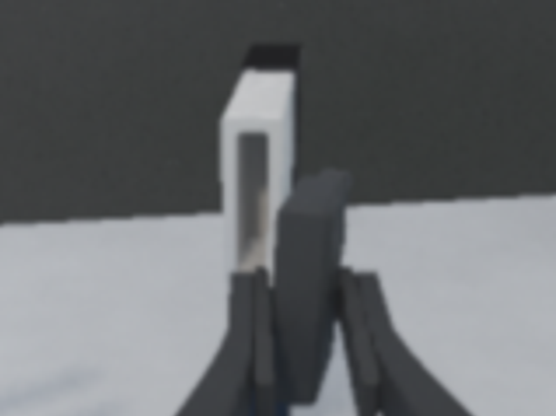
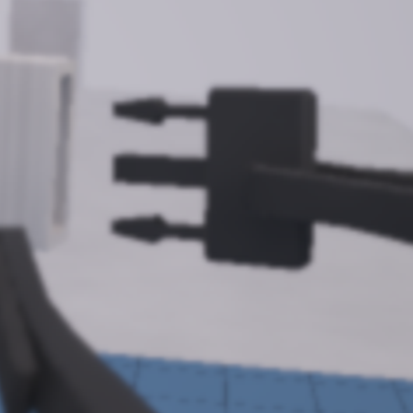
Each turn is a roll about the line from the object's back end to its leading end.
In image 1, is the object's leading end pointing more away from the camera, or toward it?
Away

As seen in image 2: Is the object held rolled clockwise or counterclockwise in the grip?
Clockwise

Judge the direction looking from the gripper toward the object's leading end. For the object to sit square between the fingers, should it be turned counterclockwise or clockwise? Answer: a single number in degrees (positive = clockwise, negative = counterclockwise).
-3
